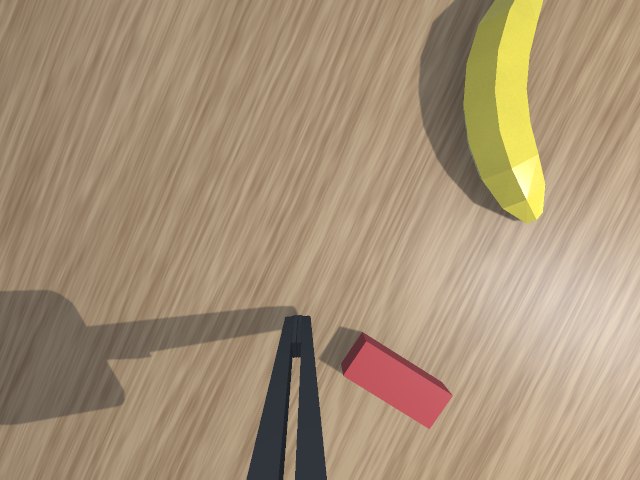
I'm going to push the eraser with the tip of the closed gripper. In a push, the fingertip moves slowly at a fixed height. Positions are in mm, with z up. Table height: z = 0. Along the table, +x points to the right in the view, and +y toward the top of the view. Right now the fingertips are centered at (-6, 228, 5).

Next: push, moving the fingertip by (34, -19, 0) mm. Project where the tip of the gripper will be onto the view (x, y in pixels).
(364, 358)

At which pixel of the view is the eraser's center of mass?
(394, 379)

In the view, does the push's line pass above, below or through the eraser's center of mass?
Through it

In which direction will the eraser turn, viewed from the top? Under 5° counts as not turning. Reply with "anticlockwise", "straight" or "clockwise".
straight

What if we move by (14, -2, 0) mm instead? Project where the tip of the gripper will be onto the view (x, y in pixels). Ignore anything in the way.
(325, 325)
